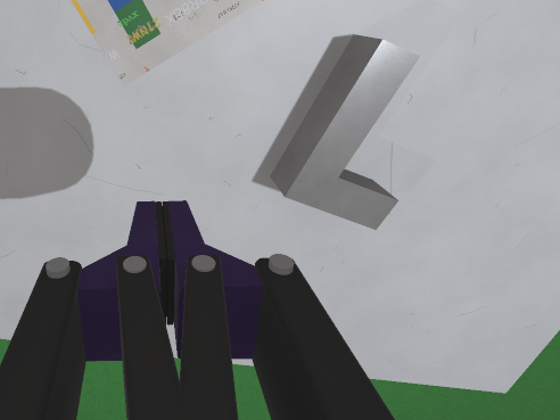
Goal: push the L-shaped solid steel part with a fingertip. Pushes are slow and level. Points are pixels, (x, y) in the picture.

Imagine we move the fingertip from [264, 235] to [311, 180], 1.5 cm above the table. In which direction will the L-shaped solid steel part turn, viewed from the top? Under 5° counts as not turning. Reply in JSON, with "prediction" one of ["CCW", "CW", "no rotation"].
{"prediction": "no rotation"}
